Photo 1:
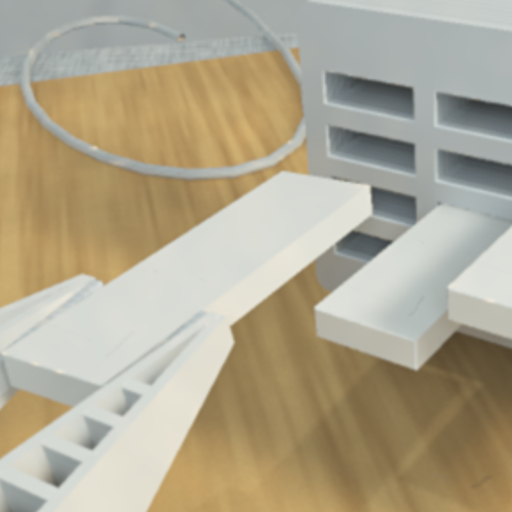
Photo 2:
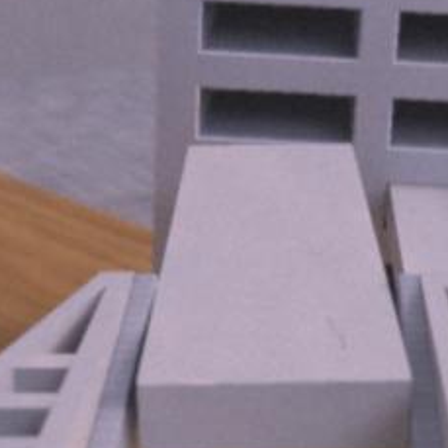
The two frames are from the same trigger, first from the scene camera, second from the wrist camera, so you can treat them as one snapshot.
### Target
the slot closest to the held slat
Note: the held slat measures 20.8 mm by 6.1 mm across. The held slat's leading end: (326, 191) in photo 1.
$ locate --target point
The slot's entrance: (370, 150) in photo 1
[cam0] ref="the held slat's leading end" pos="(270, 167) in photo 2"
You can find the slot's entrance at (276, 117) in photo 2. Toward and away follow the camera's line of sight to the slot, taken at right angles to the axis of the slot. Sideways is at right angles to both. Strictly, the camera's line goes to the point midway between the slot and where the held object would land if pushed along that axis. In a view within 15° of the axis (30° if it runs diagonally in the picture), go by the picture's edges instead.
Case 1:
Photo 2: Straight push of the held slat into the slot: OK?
No. Tilt the held slat's back end 2° to the left, pivoting on its tip. Roll it 3° clockwise, as seen from its back end. Shift the held slat 2.7 mm toward the top of the picture. Then push it straight in.
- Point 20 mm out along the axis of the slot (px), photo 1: (315, 187)
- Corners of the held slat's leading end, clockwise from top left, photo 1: (283, 170), (370, 185), (372, 213), (286, 198)
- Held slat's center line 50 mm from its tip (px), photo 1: (163, 307)
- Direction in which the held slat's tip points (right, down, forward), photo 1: [0.51, -0.41, 0.76]
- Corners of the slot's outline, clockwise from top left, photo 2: (199, 88), (355, 96), (352, 145), (197, 137)
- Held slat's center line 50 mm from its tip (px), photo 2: (273, 304)
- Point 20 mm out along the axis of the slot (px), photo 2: (271, 154)
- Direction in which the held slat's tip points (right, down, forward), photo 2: [-0.04, -0.26, 0.96]
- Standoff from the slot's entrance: 16.2 mm
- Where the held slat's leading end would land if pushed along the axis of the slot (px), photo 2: (274, 136)
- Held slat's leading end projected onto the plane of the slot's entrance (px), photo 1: (370, 161)
